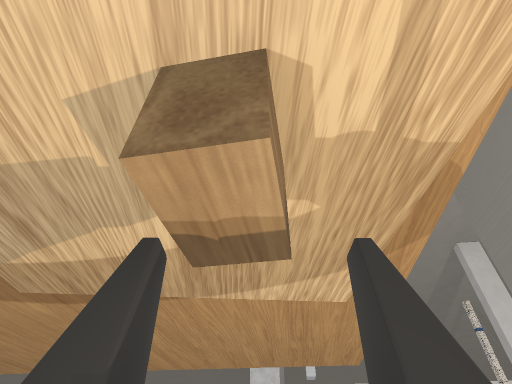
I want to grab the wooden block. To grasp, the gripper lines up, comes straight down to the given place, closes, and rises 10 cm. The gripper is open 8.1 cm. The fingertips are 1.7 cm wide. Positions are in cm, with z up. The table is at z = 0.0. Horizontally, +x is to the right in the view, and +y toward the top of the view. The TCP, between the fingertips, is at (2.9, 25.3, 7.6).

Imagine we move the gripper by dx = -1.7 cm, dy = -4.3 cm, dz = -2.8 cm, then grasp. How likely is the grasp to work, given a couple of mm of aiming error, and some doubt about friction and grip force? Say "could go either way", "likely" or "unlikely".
unlikely
